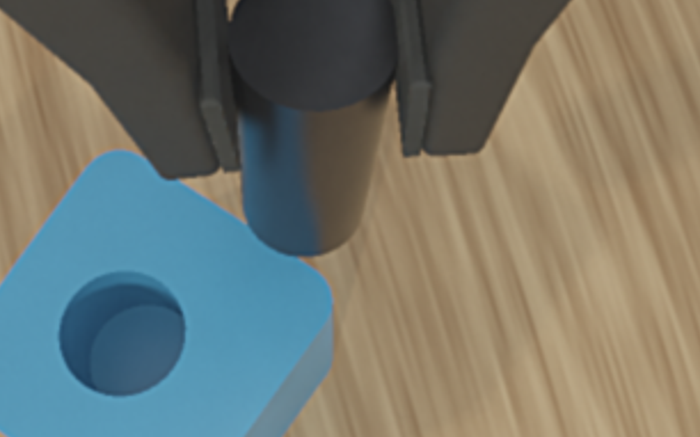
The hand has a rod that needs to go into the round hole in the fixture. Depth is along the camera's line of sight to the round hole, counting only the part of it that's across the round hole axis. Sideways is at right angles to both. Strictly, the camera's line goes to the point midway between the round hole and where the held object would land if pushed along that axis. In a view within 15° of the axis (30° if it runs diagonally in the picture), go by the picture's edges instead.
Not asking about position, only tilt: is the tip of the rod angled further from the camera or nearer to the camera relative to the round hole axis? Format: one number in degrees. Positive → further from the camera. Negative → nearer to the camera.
0
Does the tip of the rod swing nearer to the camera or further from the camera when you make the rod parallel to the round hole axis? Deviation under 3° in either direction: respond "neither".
neither
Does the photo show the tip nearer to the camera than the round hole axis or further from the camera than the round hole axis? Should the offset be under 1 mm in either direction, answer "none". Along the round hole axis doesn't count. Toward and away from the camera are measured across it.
further
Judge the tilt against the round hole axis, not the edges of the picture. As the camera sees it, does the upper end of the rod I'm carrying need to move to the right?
No
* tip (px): (303,199)
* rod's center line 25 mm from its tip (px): (307,134)
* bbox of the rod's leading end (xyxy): [241, 142, 365, 257]
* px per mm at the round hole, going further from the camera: 6.7
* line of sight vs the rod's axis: 19°
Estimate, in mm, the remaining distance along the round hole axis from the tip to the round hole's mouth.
Hard to tell from nearly end-on: about 0 to 10 mm. A look from the side would settle it.
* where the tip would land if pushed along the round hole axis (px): (304,208)
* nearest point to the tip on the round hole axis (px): (116,327)
